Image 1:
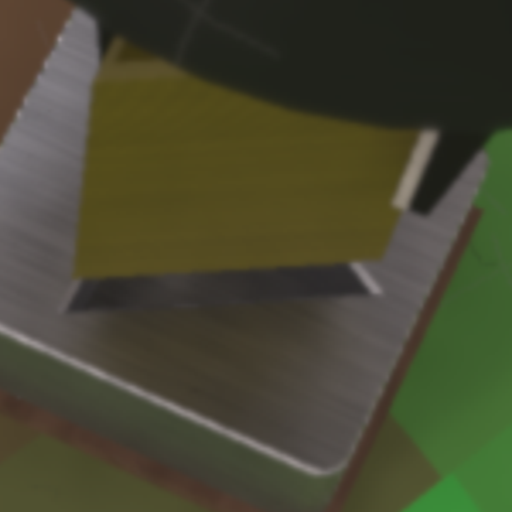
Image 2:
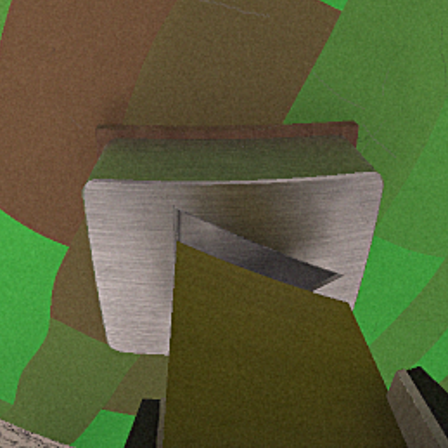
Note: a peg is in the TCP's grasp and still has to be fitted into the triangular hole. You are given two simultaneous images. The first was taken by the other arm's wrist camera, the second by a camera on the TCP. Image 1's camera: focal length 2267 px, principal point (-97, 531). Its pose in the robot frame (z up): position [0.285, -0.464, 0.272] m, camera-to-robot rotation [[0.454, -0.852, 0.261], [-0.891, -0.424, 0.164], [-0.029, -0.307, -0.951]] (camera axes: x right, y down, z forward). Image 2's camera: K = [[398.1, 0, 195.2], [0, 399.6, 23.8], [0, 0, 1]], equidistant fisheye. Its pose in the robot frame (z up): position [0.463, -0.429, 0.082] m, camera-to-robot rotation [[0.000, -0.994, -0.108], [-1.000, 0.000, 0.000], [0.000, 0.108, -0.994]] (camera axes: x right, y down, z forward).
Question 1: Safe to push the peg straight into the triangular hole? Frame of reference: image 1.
Yes. It's lined up and straight, so push it straight in.
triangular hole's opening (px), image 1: (211, 218)
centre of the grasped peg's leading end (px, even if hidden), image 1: (217, 193)
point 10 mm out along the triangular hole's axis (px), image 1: (219, 181)
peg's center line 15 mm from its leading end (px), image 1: (231, 133)
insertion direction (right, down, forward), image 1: [0.03, 0.31, 0.95]
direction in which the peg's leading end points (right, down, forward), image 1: [0.03, 0.31, 0.95]
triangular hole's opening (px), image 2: (233, 285)
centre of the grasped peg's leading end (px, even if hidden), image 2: (237, 309)
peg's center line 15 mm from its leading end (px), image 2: (244, 373)
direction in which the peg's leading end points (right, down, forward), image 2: [0.00, -0.11, 0.99]
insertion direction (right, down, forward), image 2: [0.00, -0.11, 0.99]
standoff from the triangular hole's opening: 0.68 cm
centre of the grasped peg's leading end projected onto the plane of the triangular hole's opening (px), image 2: (234, 285)
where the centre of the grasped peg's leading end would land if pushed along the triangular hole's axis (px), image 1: (211, 219)
